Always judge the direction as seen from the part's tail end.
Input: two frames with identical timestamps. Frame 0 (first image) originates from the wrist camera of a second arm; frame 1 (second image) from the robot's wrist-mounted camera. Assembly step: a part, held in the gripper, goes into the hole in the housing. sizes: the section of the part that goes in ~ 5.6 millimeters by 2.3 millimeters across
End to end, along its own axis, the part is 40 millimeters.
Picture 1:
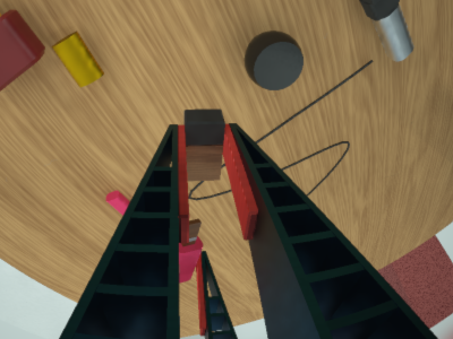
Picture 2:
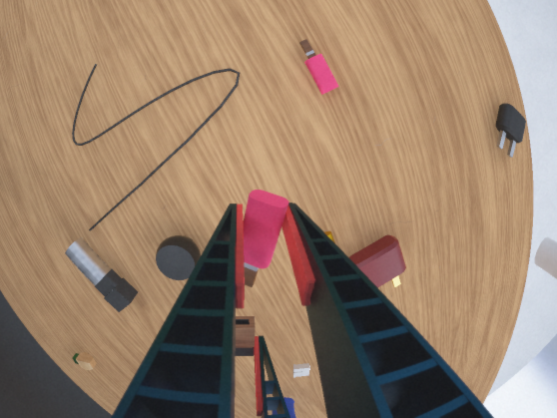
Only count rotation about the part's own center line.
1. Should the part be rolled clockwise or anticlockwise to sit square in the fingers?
Anticlockwise

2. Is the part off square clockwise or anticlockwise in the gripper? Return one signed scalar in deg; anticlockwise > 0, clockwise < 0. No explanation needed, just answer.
-24
